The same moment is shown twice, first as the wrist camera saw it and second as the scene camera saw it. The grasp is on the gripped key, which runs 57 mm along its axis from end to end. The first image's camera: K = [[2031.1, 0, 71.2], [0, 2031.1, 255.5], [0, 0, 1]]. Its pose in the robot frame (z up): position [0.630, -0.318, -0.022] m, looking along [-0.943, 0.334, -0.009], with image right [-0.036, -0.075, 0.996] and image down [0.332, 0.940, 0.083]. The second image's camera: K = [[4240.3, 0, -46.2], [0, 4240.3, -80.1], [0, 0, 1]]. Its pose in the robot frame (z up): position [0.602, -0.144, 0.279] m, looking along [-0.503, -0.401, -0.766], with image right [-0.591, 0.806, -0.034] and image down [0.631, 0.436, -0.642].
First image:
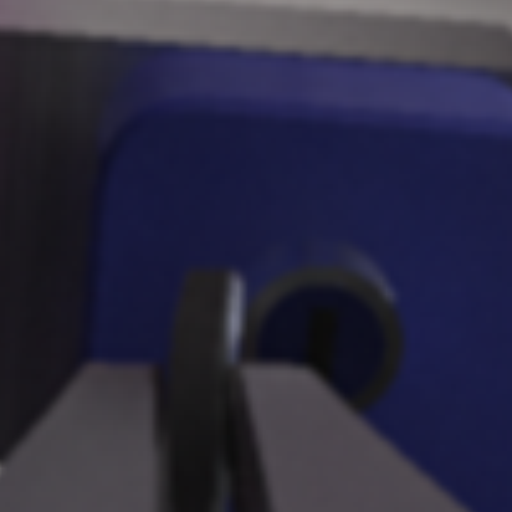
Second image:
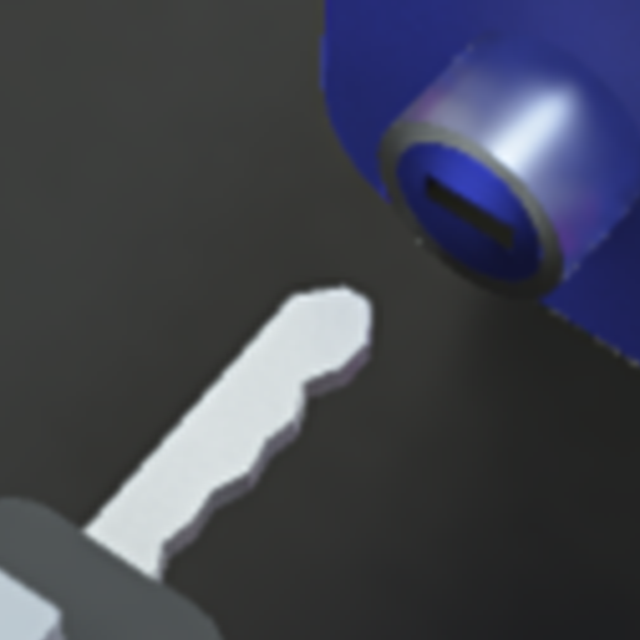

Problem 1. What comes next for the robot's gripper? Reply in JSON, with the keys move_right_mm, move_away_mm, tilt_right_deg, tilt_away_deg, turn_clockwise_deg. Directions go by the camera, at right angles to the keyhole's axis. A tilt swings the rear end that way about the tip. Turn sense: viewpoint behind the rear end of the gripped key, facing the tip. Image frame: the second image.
{"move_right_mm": 1.4, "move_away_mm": -12.6, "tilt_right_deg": -2, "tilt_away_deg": -5, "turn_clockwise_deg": 4}
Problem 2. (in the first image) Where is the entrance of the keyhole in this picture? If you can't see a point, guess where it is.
(320, 345)
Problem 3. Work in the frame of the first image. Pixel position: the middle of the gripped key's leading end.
(225, 302)
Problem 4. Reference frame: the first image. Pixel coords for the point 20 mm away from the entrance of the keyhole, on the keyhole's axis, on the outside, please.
(337, 406)
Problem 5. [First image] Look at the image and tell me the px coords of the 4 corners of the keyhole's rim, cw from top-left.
(309, 306), (339, 308), (330, 384), (301, 382)
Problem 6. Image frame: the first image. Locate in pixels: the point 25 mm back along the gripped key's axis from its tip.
(212, 375)
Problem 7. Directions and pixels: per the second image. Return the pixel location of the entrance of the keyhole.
(469, 211)
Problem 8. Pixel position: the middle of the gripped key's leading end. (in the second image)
(358, 304)
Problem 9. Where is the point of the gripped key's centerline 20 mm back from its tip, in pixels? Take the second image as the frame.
(206, 477)
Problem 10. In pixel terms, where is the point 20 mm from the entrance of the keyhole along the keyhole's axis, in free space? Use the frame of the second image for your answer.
(316, 373)
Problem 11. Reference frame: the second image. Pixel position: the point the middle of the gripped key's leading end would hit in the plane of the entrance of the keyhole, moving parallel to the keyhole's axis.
(403, 256)
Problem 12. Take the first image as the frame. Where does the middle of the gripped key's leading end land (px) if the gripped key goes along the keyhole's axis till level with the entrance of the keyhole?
(222, 286)
